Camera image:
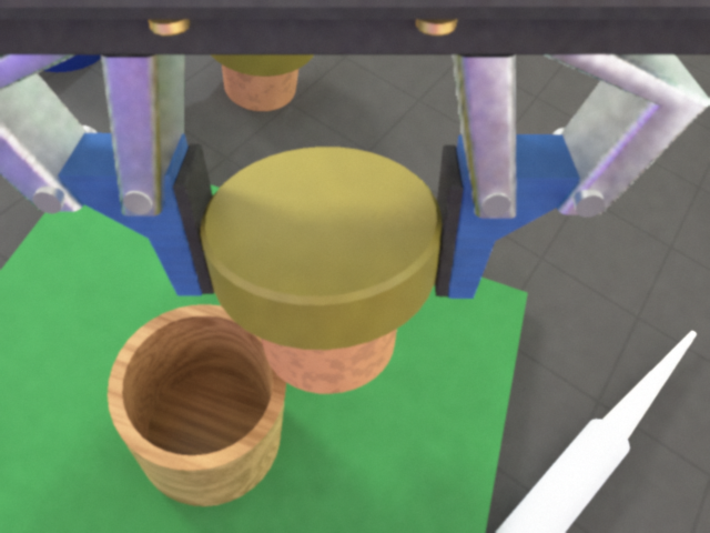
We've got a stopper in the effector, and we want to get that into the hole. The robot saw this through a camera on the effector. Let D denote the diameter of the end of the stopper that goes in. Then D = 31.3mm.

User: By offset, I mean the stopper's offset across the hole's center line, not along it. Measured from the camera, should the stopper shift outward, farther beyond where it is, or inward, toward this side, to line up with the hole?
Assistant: Inward
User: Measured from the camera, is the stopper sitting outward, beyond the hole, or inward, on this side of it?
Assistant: Outward
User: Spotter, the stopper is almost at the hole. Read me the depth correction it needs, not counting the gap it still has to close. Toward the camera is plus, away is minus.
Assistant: +8.2 mm
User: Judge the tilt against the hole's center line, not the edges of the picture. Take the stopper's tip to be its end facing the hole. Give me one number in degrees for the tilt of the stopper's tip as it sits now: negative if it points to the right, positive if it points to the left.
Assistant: -8°
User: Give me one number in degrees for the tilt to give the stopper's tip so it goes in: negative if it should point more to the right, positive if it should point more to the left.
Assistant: +8°
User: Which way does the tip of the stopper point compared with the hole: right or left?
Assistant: Right
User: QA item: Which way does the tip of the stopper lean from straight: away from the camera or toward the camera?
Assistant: The tip leans 14° toward the camera.
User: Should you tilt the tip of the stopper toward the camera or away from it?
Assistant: away
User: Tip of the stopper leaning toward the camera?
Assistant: Yes
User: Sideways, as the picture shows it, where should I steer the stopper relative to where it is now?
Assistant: Further left
